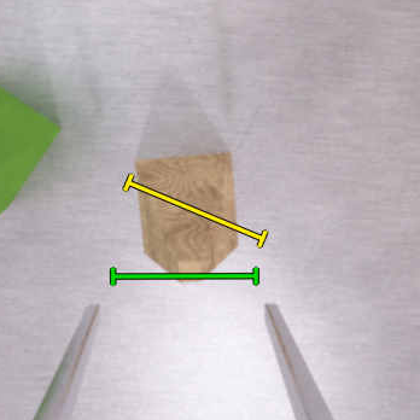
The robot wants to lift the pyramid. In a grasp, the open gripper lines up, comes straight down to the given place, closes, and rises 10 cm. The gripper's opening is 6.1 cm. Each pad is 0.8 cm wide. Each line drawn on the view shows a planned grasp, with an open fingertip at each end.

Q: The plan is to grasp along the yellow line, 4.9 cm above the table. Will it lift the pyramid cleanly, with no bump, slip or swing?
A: No
